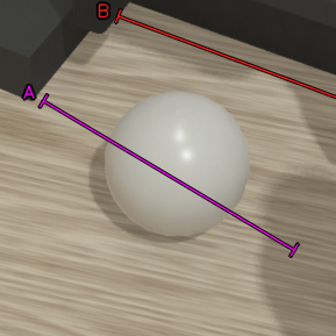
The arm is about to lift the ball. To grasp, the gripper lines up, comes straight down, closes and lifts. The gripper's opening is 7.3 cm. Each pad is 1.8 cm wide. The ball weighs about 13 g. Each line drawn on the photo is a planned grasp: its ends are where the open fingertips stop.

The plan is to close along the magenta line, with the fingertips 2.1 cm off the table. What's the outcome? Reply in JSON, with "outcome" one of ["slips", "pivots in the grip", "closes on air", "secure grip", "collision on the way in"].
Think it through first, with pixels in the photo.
Open fingertips: (43, 100) and (294, 250)
Way in: clear.
The fingers overlap it by 1.4 cm from their tips.
Width at the pads: 3.3 cm
Once gripped, the pads press on it about 10° from head-on.
Weight: about 13 g
Center of mass: (177, 163), 0.7 cm horizontally from the middle of where it's gripped
The pads can hold that.
Answer: {"outcome": "secure grip"}
